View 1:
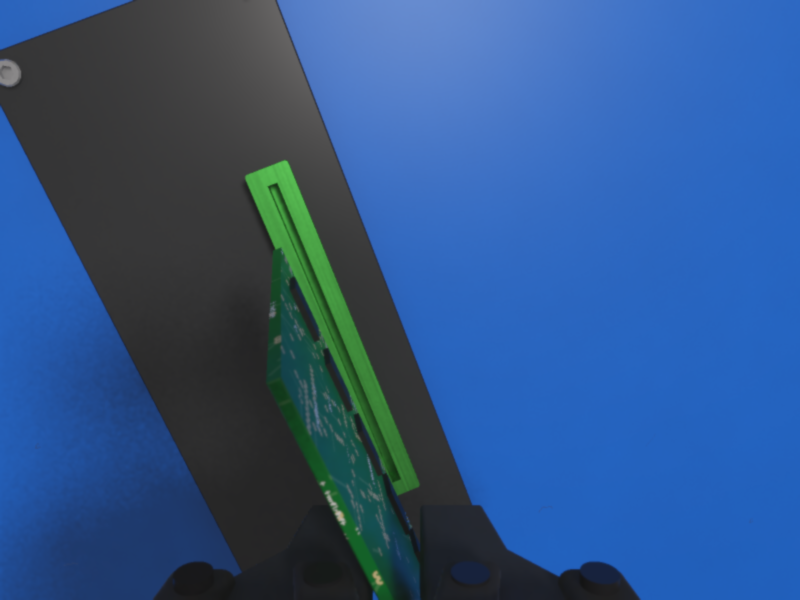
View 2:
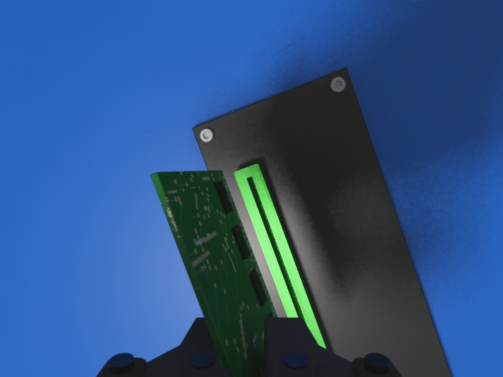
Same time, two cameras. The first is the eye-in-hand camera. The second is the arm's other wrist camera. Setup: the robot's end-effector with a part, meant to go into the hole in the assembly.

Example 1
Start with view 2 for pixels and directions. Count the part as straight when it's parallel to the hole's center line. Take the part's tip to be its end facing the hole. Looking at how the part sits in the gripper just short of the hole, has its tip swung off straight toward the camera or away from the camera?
Its tip has swung 5° away from the camera.
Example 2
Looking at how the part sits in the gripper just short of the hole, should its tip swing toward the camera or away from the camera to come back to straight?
Its tip should swing 5° toward the camera.
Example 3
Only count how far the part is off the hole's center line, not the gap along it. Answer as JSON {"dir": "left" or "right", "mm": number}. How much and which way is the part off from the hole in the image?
{"dir": "left", "mm": 5}
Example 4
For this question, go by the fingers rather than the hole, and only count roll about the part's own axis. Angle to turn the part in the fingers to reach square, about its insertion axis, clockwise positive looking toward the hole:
+21°
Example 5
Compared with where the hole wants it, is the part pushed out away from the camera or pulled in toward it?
Pulled in
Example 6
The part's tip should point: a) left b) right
a
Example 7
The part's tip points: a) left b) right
b
